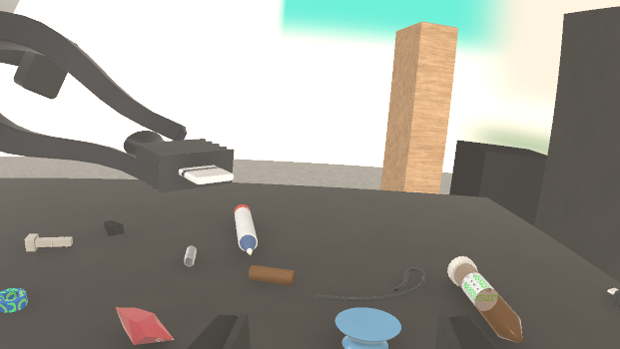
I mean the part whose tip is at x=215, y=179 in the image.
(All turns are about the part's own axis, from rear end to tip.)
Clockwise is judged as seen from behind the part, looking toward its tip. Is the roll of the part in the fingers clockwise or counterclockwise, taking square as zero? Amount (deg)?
Clockwise, 24 degrees

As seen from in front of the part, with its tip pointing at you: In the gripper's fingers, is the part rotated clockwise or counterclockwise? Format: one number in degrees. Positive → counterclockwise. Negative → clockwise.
24

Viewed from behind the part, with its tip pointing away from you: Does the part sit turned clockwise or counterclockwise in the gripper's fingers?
Clockwise
